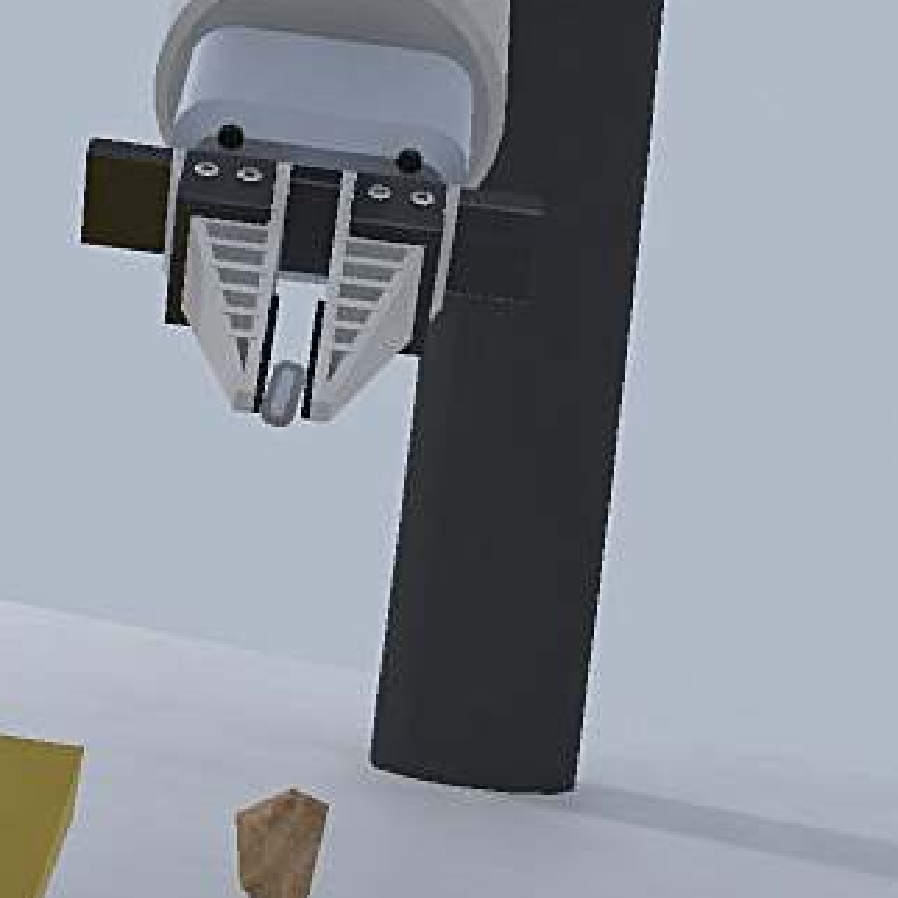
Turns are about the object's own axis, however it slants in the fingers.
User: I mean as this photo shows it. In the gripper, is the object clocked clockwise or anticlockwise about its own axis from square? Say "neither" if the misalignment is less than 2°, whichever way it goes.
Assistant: clockwise
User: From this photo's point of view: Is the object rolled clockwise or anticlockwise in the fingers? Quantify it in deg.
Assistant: 10° clockwise
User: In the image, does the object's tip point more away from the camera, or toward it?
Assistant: toward
